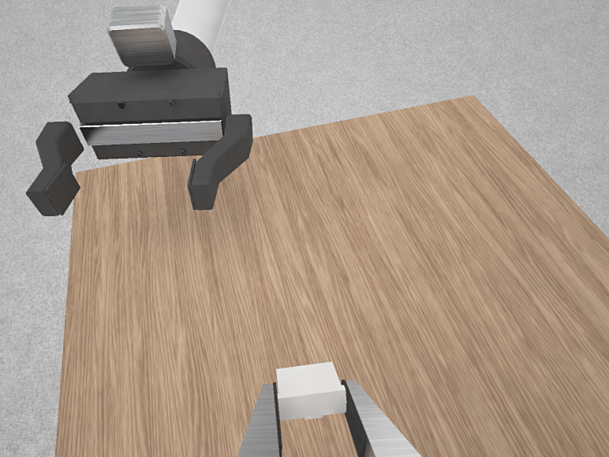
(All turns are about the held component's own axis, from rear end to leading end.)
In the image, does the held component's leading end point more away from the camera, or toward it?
away

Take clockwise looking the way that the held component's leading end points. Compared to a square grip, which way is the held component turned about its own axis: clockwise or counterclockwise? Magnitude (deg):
counterclockwise, 6°
